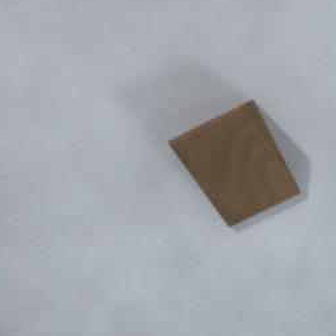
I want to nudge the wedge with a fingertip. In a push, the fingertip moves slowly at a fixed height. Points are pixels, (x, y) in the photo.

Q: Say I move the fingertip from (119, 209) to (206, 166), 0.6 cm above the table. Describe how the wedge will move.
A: It slides along with almost no turn.
